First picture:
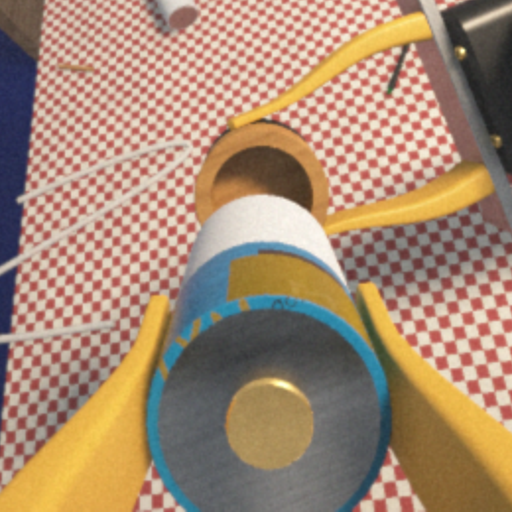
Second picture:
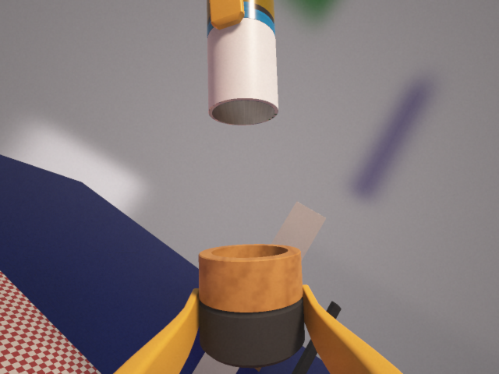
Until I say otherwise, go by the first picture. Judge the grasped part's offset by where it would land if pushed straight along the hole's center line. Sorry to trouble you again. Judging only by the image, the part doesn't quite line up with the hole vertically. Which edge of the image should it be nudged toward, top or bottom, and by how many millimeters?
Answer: Top, 1.6 mm
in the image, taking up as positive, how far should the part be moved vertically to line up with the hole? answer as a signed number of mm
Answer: +1.6 mm
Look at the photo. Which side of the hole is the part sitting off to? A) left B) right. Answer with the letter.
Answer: A
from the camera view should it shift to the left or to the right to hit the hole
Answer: to the right
